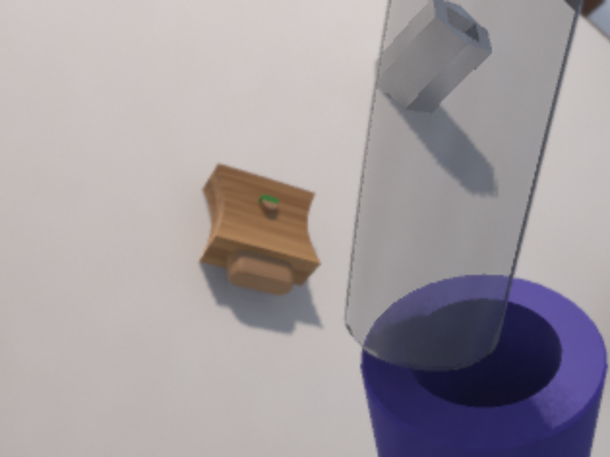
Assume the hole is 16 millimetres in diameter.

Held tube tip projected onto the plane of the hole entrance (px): (422, 354)
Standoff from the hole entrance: 3.0 mm
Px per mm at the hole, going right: 9.8
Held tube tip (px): (420, 332)
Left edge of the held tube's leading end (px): (351, 323)
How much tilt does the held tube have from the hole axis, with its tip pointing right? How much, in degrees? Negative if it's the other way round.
-12.1
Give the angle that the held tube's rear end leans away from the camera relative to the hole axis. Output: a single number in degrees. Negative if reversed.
13.2
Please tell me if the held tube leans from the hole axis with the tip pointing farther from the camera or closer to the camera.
Closer
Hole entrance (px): (484, 348)
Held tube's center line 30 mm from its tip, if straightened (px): (396, 36)
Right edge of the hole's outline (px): (561, 345)
